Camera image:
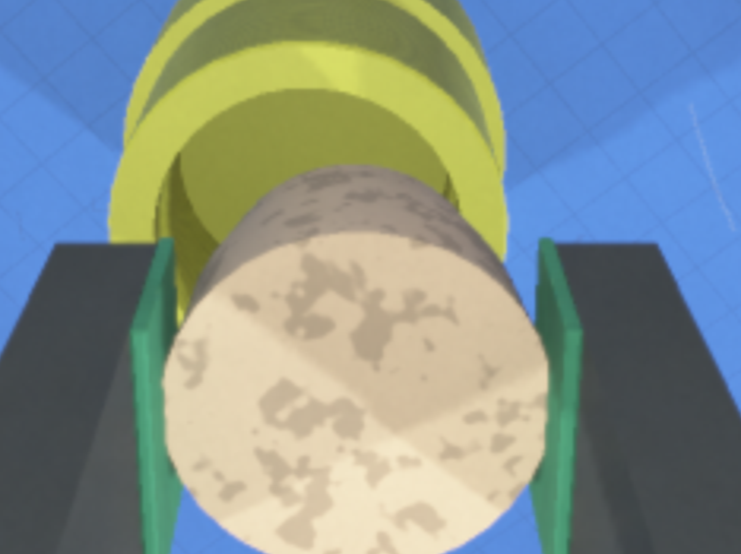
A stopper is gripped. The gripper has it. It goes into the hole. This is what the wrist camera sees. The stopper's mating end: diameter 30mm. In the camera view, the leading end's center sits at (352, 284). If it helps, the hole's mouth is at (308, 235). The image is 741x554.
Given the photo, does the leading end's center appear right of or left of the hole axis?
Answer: right
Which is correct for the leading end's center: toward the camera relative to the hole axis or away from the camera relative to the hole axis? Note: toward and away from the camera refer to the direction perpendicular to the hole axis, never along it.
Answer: away
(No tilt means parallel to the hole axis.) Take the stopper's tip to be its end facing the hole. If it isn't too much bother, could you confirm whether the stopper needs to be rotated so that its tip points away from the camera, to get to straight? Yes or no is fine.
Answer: Yes
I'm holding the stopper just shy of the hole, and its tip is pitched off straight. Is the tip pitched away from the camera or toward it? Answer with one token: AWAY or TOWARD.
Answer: TOWARD
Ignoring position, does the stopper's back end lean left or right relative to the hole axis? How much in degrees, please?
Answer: 1 degree right
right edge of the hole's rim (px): (461, 241)
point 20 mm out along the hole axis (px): (300, 324)
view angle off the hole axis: 23 degrees
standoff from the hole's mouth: 6 mm
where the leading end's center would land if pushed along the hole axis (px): (352, 257)
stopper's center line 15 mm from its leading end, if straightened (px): (352, 357)
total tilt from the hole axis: 2 degrees
